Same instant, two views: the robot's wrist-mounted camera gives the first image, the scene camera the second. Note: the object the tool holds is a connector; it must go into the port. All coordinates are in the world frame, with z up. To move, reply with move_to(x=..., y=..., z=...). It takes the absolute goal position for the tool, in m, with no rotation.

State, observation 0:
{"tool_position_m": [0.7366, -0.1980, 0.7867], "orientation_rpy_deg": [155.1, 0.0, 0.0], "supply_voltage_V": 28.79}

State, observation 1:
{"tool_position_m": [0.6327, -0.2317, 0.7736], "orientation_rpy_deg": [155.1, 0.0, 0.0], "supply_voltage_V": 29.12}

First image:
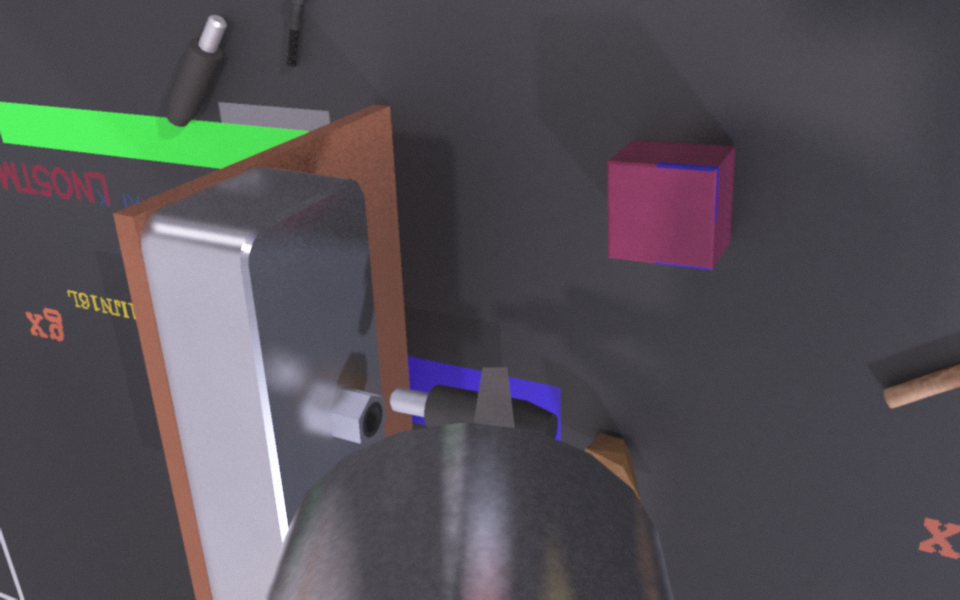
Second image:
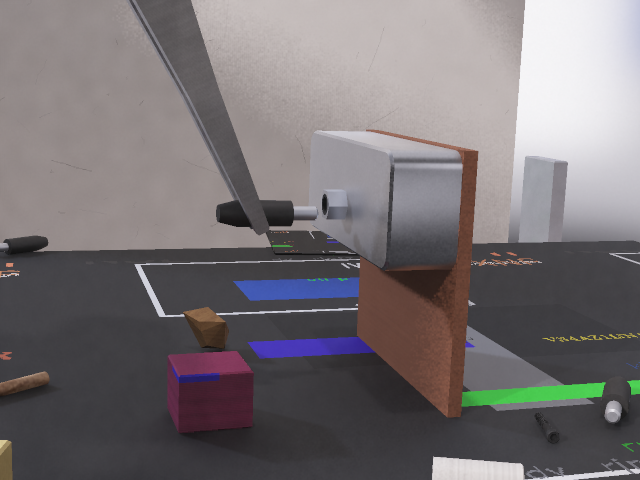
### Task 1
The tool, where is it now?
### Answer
[0.6327, -0.2317, 0.7736]

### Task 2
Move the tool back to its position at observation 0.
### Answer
move_to(x=0.7366, y=-0.1980, z=0.7867)

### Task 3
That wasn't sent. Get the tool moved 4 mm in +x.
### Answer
move_to(x=0.6367, y=-0.2317, z=0.7736)
